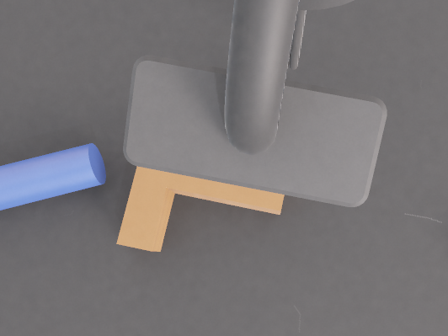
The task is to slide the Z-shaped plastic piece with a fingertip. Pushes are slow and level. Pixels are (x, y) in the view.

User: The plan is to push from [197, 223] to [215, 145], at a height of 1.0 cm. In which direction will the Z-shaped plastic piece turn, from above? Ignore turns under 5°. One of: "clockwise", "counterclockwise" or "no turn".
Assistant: clockwise
